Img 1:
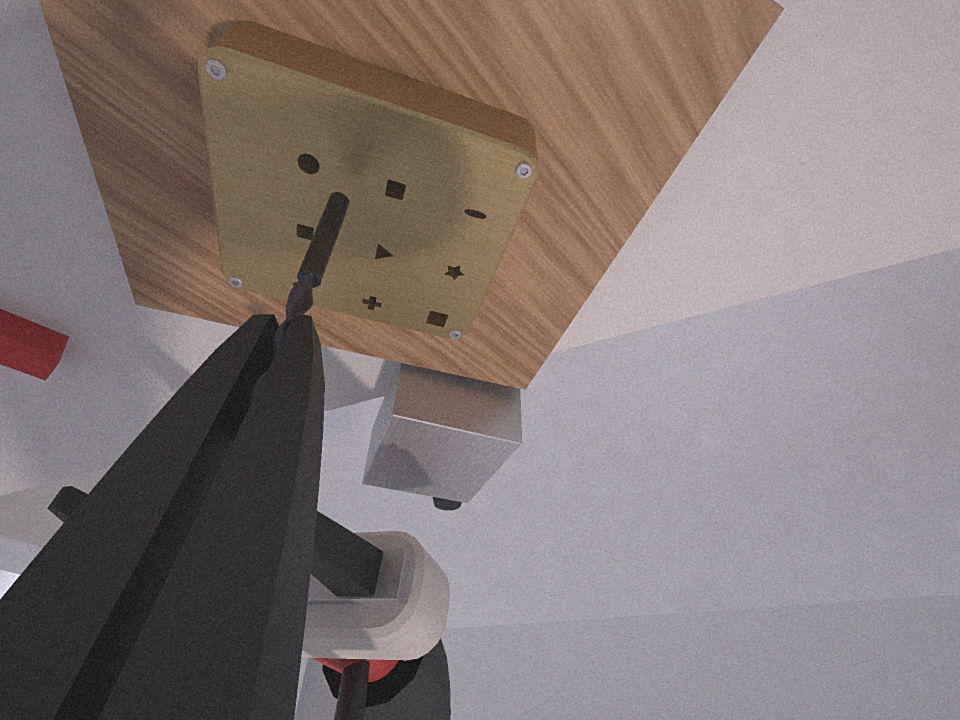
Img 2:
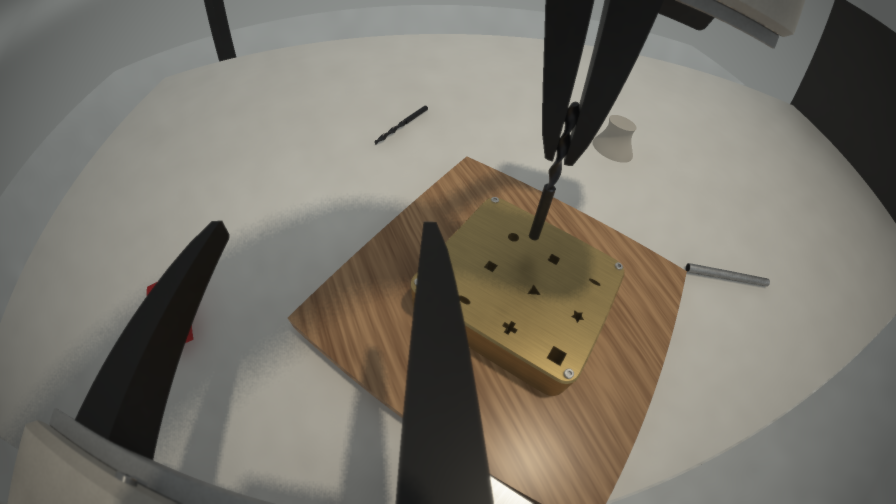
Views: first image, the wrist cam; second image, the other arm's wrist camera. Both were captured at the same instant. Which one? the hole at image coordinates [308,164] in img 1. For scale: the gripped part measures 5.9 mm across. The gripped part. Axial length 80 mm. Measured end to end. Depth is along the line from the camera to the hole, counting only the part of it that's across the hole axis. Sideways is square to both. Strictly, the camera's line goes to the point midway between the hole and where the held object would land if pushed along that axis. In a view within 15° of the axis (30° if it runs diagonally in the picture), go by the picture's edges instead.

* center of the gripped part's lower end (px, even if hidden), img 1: (339, 199)
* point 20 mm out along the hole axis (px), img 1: (289, 200)
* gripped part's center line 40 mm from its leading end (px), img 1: (304, 291)
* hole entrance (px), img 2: (513, 237)
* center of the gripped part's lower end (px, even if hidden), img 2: (533, 236)
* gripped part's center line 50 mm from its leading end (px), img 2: (557, 163)
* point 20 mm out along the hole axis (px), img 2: (520, 212)
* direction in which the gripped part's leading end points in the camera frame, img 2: [-0.04, 0.62, 0.78]
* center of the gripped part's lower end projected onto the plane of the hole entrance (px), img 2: (529, 248)
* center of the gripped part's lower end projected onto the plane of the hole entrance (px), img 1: (346, 181)

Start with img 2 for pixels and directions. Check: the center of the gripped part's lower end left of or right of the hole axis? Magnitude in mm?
right, 11 mm

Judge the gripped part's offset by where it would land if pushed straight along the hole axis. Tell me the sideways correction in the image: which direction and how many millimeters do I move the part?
Left, 11 mm
